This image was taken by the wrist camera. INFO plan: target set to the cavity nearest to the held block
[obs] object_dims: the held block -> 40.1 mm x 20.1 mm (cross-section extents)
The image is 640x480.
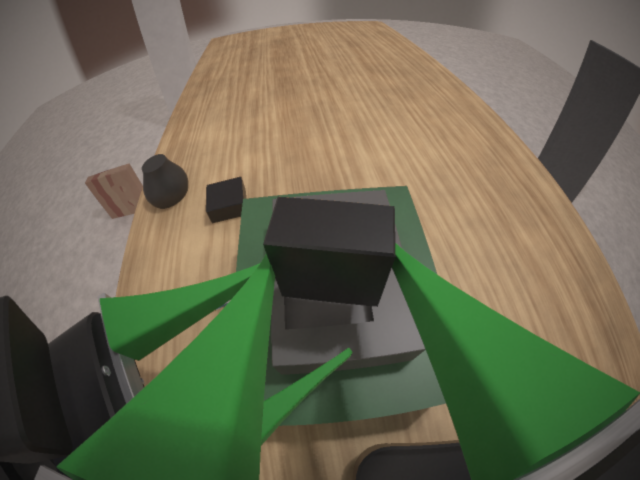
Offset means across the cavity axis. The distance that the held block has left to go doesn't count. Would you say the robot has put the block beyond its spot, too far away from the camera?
Yes
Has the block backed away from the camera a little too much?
Yes
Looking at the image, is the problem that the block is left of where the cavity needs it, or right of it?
It's right of it.
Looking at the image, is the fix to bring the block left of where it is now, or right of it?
The fix is to bring it left.
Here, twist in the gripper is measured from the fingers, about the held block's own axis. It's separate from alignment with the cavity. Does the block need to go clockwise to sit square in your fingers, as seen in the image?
No
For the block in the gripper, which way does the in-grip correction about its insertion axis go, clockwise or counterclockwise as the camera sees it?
counterclockwise
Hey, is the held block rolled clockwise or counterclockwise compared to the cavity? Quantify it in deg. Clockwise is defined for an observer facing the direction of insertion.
13° clockwise
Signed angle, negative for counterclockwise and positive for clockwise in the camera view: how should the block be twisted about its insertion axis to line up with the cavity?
-13°
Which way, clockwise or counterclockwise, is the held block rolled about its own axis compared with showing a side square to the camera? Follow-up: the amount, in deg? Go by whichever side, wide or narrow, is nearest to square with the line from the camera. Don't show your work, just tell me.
7° clockwise
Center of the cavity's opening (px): (327, 304)
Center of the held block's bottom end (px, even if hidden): (332, 281)
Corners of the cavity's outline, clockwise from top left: (283, 287), (367, 279), (374, 321), (285, 329)
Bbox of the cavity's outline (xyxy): [283, 279, 374, 329]
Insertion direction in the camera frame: [0.03, 0.57, 0.82]
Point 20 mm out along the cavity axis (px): (326, 286)
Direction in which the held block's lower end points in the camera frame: [0.03, 0.57, 0.82]
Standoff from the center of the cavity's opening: 20.6 mm
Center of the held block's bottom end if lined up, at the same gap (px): (326, 286)
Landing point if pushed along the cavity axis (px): (332, 300)
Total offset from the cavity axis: 3.2 mm
